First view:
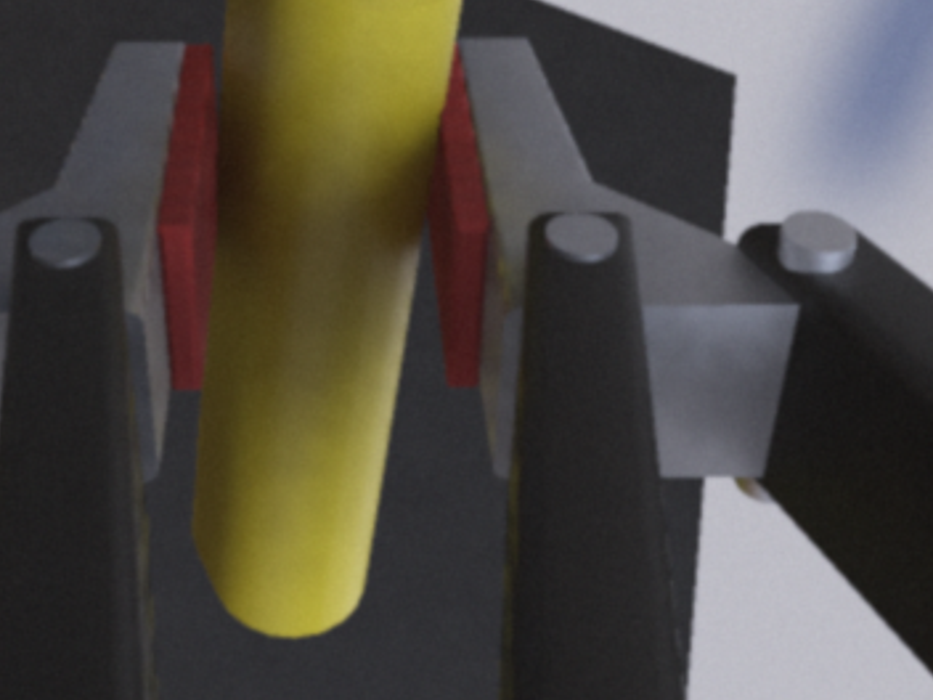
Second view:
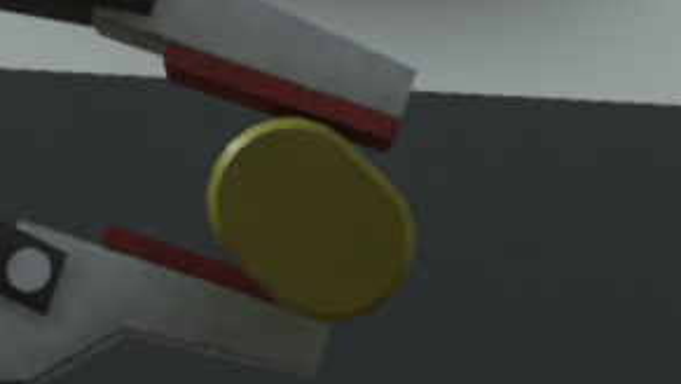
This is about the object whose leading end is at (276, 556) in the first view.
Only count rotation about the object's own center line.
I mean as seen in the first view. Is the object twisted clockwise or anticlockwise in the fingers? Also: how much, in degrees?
24.4 deg anticlockwise
